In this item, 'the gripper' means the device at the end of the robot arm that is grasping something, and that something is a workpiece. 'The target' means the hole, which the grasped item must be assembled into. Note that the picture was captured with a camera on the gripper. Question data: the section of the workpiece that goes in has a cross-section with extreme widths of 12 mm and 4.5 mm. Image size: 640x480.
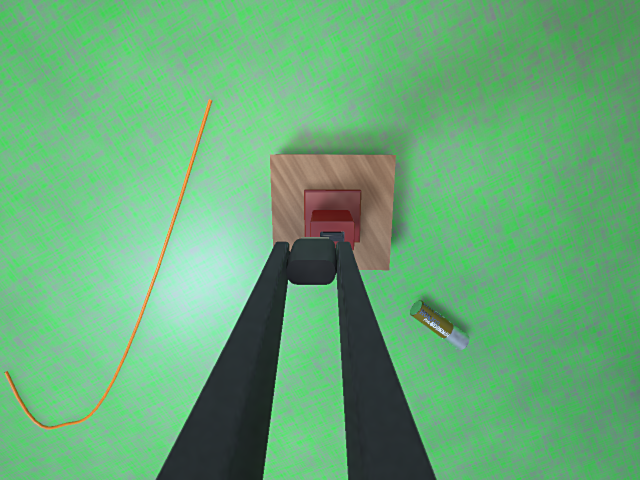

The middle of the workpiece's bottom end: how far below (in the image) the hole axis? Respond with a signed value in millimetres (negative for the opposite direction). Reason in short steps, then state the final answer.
Tip at (315, 241), hole at (332, 236)
Gap along the axis ≈ 28.6 mm
Pushed straight in, it lands at (316, 227)
Its miss has a component of 8.8 px up in the image
Scale that way ≈ 1.87 px/mm
Offset = 8.8 / 1.87 = 4.7 mm
So: -4.7
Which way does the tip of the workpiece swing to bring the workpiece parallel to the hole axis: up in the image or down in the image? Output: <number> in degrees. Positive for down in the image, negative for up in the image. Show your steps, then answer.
Tip at (315, 241)
30 mm back along its center line: (312, 263)
If it were straight, that would be at (313, 263)
The difference has a component of 0.1 px down in the image
At about 2.69 px/mm, that's 0.1 / 2.69 = 0.0 mm
Its back end leans asin(0.0 / 30) = 0° that way
So: 0
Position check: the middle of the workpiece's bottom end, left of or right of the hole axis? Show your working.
Tip at (315, 241), hole at (332, 236)
Gap along the axis ≈ 28.6 mm
Pushed straight in, it lands at (316, 227)
Its miss has a component of 16.0 px left
Scale that way ≈ 1.92 px/mm
Offset = 16.0 / 1.92 = 8.3 mm
So: left
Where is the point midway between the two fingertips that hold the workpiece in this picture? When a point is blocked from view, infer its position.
(312, 252)
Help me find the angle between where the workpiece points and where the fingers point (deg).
12°
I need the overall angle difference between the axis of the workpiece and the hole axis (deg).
1°
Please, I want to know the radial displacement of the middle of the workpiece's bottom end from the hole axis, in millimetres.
9.5 mm
